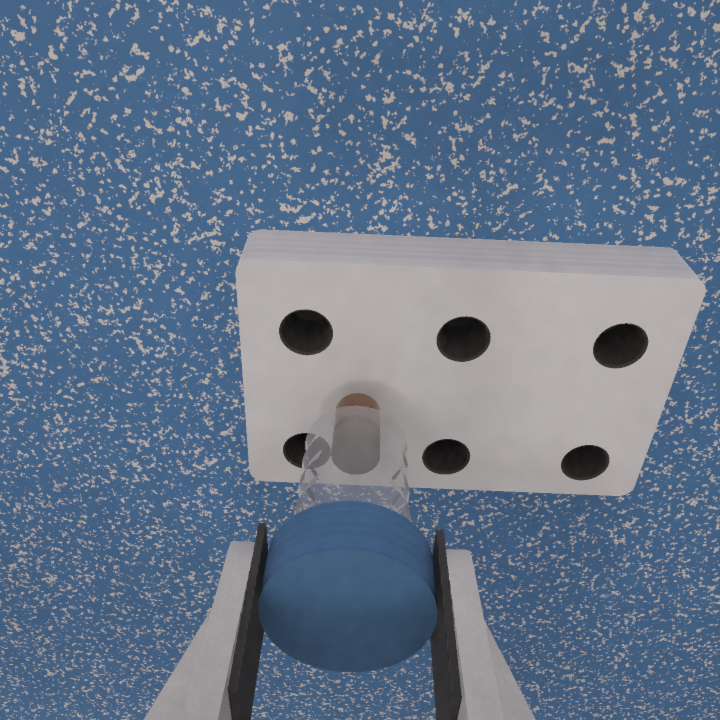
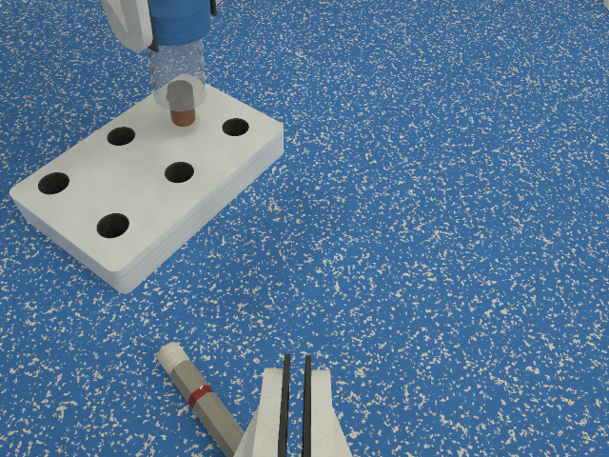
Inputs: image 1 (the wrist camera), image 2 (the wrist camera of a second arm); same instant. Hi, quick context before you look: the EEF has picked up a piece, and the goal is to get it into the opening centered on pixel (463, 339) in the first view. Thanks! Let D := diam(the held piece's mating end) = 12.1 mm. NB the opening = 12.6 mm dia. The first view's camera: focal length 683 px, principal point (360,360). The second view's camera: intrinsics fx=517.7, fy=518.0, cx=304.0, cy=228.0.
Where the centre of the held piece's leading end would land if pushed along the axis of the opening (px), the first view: (358,403)
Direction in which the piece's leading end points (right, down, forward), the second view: [-0.10, 0.58, 0.81]
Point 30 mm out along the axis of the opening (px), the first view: (478,412)
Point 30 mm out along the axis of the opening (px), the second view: (167,123)
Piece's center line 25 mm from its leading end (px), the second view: (178,79)
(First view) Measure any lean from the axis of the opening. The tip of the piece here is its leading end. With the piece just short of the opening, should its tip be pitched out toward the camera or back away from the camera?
Out toward the camera
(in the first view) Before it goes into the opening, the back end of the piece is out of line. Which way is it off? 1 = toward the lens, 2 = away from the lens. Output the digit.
1
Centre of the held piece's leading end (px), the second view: (183,118)
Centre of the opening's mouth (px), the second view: (179,172)
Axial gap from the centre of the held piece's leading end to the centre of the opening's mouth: 3.2 mm
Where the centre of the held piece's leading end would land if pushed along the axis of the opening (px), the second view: (184,123)
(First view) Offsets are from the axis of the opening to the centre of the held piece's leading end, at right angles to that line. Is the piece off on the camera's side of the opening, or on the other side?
the other side
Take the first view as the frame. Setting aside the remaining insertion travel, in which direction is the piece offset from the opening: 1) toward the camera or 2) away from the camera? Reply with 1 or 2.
2
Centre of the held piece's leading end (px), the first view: (357,410)
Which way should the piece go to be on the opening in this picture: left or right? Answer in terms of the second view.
left
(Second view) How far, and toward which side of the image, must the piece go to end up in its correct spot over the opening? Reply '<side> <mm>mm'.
left 7.4mm
